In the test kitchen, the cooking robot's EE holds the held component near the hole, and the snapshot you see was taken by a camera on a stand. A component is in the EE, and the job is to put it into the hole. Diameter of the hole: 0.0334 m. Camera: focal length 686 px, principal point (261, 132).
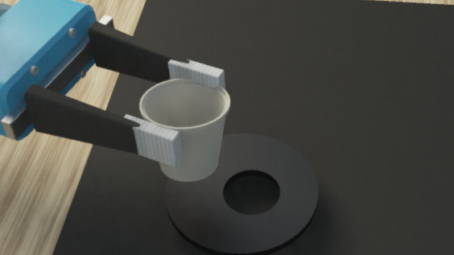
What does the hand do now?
Swing the component's back end 10° to the near side, pivoting on its lower end. Shift the component 34 mm right and 2 mm to the far side. Then slide it straight in.
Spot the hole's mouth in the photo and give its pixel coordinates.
(251, 191)
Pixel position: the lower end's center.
(189, 163)
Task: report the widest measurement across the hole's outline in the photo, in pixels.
57 px
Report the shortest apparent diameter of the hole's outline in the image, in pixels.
45 px
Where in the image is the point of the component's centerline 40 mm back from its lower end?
(185, 102)
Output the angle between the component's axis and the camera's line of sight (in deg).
51°
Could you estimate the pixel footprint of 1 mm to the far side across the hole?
1.4
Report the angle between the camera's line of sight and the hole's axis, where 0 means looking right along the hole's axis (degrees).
39°
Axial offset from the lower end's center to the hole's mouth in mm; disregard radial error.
32 mm
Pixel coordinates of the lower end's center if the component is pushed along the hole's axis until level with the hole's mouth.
(193, 198)
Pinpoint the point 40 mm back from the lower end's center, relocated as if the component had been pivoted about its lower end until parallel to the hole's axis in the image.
(182, 110)
